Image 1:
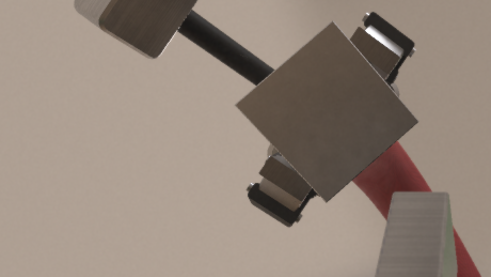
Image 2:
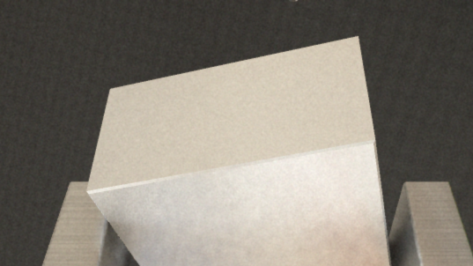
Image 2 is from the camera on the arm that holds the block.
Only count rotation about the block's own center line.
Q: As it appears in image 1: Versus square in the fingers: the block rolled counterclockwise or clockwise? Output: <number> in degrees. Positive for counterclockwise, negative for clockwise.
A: -14
